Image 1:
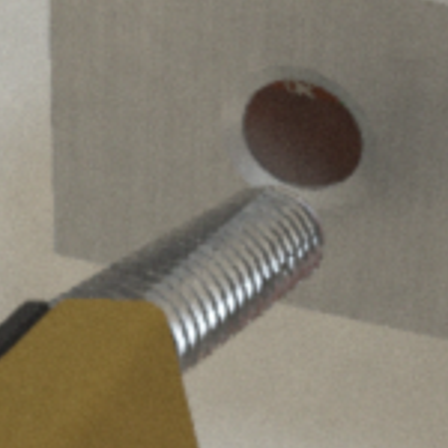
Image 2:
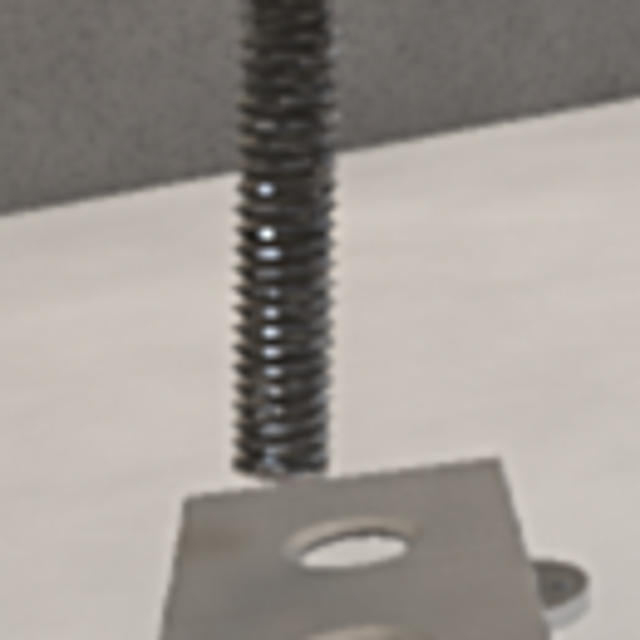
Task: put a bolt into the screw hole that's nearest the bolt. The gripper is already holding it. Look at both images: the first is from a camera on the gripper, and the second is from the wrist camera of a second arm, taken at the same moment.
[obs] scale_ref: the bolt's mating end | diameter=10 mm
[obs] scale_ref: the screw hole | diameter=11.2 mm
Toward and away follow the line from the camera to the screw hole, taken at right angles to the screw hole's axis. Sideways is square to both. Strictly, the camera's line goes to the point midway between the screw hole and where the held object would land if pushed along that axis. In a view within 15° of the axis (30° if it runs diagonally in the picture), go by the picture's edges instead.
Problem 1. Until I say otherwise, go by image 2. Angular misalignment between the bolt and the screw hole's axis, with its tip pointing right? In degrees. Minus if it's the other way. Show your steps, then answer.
Tip at (280, 471)
30 mm back along its center line: (287, 155)
If it were straight, that would be at (230, 158)
The difference has a component of 56.3 px right
At about 10.88 px/mm, that's 56.3 / 10.88 = 5.2 mm
Its tail end leans asin(5.2 / 30) = 10° that way, so its tip points left
Answer: -10

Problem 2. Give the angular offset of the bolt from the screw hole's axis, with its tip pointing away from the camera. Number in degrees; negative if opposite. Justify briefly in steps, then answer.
If it were straight, the bolt would be seen about 73° from end-on
It's seen about 75° from end-on
Its tail end leans 75 - 73 = 2° farther from the camera, so its tip points closer to the camera
Answer: -2

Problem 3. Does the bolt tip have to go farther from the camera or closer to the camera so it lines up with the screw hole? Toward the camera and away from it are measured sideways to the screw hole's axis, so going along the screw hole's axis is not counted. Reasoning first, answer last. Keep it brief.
Image 2: tip at (280, 471), screw hole at (352, 540)
Image 1: tip at (274, 235), screw hole at (299, 139)
Let g be the gap along the axis, d the offset away from image 2's camera, and s the offset to the right in image 2
s ≈ -6.0 mm
In image 2 it looks 7.6 mm out along the axis: 0.95 g + 0.32 d = 7.6
In image 1 it looks 4.0 mm across the axis (right is positive): -0.81 d - 0.58 s = 4.0
Solving: g = 8.2 mm, d = -0.6 mm
Answer: farther
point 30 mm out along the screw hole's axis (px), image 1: (163, 282)
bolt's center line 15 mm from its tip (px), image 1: (204, 282)
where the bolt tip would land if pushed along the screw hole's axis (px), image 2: (293, 551)
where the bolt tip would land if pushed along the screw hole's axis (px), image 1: (305, 198)
